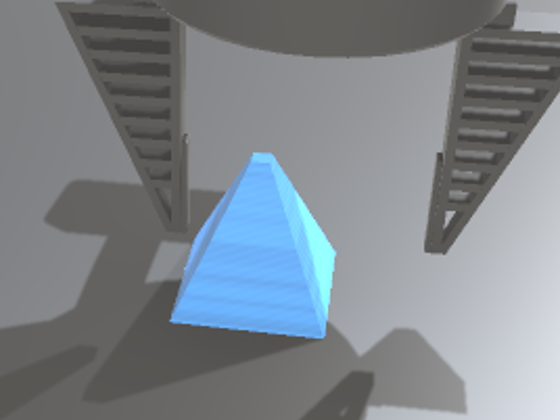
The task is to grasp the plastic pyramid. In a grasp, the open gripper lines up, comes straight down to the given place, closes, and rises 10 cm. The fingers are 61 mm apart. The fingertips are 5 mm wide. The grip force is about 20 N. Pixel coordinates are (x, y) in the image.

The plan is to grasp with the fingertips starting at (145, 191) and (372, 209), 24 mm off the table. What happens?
It's held firmly, and lifts cleanly.
